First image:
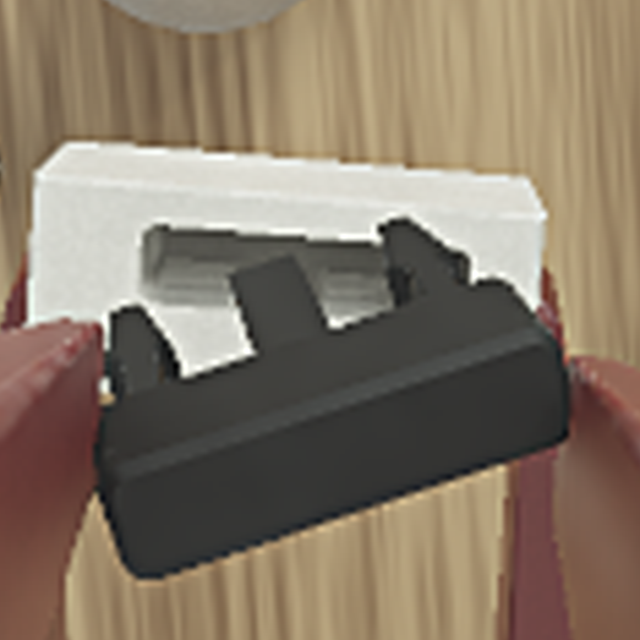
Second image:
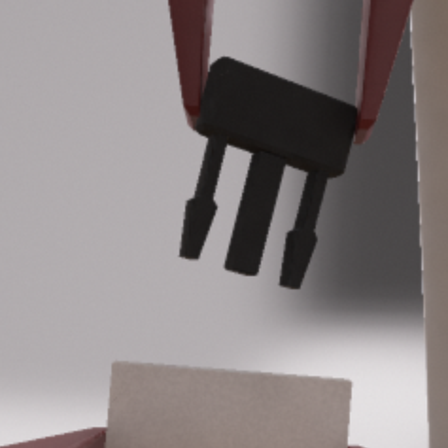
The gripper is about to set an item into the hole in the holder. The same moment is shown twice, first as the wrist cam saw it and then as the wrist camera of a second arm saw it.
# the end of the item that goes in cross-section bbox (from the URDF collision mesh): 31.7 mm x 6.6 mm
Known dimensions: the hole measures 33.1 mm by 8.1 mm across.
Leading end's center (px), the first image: (270, 295)
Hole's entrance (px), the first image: (304, 276)
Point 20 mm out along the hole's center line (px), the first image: (299, 313)
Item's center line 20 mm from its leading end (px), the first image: (300, 362)
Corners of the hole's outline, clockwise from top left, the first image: (142, 223), (473, 249), (466, 329), (136, 303)
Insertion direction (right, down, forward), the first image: [0.01, -0.15, 0.99]
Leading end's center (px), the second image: (240, 273)
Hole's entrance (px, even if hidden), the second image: (243, 374)
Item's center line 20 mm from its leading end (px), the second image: (261, 187)
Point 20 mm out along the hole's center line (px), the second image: (250, 287)
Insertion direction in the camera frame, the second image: [-0.08, 1.00, -0.03]
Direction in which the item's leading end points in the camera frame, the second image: [-0.25, 0.97, 0.06]
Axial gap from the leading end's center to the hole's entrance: 23.5 mm
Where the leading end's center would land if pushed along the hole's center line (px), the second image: (231, 374)
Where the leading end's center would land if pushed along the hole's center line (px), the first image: (279, 254)
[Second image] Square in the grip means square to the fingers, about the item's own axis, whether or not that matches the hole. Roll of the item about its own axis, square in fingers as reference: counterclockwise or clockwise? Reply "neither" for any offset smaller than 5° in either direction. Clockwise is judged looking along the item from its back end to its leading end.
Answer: Counterclockwise
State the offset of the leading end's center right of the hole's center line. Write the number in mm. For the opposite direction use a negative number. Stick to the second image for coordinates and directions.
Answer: -2.6
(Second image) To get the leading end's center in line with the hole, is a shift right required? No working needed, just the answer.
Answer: Yes
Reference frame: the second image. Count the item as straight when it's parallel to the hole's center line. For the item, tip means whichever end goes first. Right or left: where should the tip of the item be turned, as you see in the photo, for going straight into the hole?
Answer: right
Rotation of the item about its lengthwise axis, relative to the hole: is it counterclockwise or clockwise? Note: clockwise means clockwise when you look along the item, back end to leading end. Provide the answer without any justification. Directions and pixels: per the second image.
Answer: Counterclockwise
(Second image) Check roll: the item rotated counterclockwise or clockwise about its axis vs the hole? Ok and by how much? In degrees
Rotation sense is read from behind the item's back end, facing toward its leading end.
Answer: 21.4° counterclockwise
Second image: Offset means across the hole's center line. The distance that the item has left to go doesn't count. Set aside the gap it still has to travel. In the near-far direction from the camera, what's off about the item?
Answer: It's too far from the camera.
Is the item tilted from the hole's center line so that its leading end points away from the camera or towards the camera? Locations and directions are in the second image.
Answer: Away
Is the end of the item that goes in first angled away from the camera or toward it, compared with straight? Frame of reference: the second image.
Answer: away
